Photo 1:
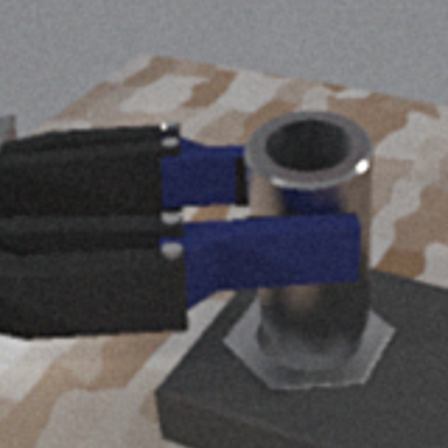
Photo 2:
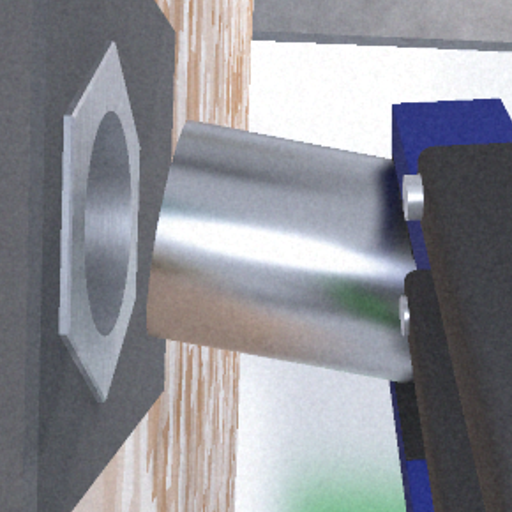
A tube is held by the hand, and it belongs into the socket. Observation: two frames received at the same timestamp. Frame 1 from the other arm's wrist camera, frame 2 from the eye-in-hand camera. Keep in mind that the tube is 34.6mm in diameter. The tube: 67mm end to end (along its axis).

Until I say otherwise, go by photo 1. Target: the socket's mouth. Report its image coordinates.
(309,334)
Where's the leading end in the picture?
(315,314)
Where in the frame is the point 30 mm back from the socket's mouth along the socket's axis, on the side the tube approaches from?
(310,259)
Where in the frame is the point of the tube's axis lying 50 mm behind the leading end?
(310,193)
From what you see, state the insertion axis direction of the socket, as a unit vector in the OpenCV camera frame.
[-0.04, 0.76, 0.65]
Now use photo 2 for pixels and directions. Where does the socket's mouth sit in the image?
(110,224)
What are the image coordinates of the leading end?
(171,228)
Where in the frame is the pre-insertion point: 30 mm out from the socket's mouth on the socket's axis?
(303,232)
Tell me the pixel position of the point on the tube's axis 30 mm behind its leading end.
(356,263)
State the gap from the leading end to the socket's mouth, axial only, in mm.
9 mm
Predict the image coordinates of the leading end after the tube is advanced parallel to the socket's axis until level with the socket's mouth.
(113,226)
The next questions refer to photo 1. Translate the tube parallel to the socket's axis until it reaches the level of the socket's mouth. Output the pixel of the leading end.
(314,336)
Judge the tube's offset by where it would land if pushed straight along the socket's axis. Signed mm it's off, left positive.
-2 mm
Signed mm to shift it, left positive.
2 mm
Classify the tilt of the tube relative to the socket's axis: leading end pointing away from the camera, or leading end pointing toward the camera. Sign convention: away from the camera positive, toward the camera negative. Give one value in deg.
8.2
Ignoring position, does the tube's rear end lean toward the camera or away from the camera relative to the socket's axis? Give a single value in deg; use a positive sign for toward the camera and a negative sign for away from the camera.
8.2
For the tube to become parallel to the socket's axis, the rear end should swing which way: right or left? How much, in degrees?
right, 2.1 degrees
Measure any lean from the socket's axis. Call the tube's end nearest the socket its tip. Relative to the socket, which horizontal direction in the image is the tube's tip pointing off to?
Right
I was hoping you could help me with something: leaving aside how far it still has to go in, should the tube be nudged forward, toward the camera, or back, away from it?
back
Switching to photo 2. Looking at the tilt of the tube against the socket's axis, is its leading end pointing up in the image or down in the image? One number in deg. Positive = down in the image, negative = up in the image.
-8.3
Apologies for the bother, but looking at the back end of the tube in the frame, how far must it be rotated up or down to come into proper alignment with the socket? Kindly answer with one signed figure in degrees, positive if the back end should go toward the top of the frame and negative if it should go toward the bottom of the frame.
+8.3°
